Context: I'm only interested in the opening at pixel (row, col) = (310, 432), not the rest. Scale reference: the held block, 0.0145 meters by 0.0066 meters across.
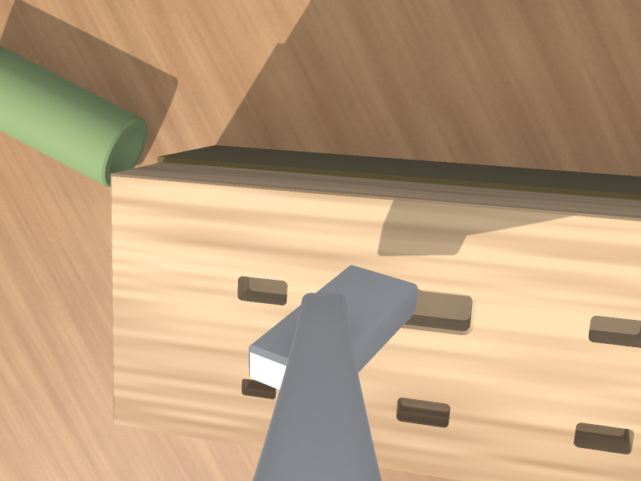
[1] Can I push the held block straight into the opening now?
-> No. Tilt the held block's rear end 14 deg right and 17 deg closer to the camera, pivoting on its tip. Turn it 4 deg counterclockwise, as seen from its rear end. Move the held block 10.4 mm right and 4.0 mm farther from the camera. Then slide it straight in.
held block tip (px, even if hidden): (383, 287)
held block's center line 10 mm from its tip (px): (358, 310)
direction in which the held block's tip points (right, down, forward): [0.51, -0.36, 0.78]
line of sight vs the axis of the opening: 17 deg
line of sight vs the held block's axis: 37 deg
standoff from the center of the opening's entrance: 10.2 mm
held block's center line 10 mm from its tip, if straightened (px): (375, 302)
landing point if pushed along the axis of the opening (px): (390, 274)
